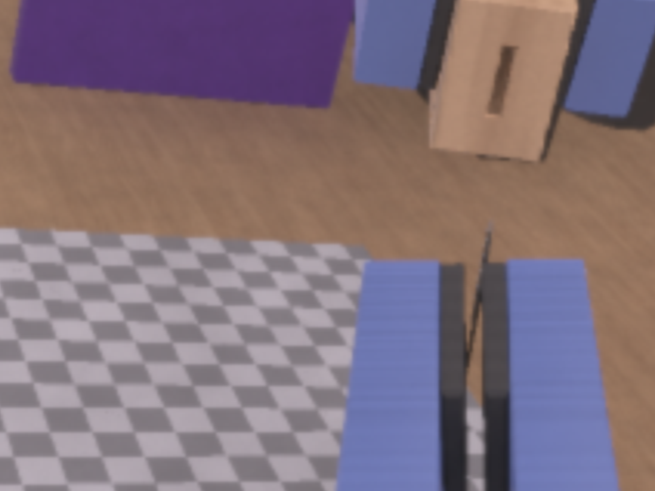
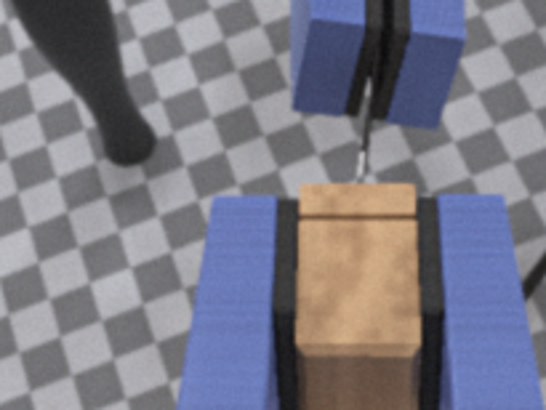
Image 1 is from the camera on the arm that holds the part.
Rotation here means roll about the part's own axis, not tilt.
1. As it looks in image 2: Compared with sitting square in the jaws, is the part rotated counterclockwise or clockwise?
counterclockwise

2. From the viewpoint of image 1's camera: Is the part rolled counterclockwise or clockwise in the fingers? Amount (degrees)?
clockwise, 11 degrees

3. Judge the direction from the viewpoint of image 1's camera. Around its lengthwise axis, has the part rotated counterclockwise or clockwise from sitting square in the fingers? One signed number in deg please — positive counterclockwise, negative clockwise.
-11

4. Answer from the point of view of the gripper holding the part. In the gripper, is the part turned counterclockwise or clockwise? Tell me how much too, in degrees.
clockwise, 11 degrees
